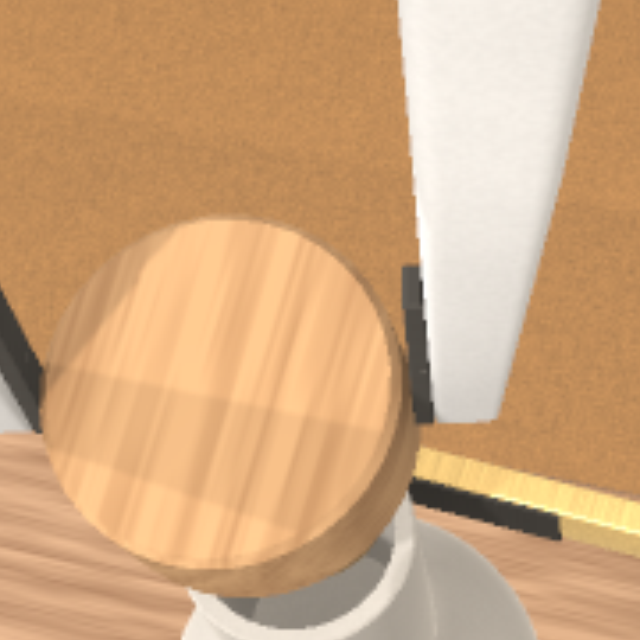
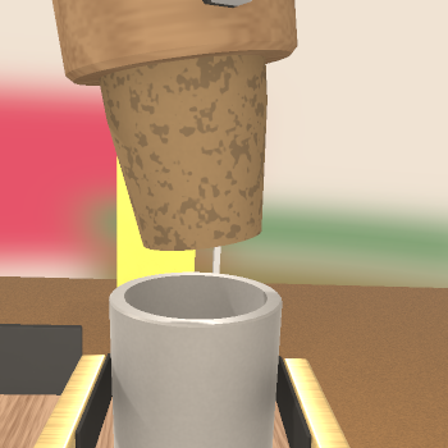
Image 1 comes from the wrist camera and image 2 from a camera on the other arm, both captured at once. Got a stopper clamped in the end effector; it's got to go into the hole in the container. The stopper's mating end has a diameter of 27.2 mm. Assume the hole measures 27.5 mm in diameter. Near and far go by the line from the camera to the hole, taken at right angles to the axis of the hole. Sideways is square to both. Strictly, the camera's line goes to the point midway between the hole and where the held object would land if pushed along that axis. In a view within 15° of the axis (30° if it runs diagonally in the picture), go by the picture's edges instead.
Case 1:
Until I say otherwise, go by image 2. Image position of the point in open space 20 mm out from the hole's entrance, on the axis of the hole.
[197, 189]
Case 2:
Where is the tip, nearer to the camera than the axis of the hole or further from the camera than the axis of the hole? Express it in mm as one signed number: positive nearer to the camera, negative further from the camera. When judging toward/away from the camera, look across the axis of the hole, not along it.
3
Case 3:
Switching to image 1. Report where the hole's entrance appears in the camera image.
[295, 533]
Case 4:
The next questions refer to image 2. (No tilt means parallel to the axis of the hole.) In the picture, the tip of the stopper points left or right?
right
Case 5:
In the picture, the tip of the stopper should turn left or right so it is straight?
left
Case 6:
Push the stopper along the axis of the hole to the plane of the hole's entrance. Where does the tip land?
[200, 299]
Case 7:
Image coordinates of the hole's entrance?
[195, 294]
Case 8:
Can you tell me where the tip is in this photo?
[202, 236]
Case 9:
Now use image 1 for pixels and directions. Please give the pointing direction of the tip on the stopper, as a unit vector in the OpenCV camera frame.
[0.10, 0.16, 0.98]
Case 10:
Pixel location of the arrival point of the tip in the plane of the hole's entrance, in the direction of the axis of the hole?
[319, 533]
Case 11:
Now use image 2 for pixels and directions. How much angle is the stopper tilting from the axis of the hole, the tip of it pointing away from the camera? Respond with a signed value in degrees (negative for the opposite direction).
-1
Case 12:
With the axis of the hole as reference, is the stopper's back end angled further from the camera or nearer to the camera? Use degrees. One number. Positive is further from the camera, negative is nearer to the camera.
1
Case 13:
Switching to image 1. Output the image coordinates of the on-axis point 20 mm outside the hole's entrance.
[271, 475]
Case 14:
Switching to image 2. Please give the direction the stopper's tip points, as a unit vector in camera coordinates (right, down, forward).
[0.12, 0.95, 0.29]
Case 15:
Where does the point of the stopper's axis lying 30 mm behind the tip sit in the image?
[180, 58]
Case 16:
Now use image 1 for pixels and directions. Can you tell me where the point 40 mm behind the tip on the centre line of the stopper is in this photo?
[227, 400]
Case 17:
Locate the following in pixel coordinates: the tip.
[306, 500]
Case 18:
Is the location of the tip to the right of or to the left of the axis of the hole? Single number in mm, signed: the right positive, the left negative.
3
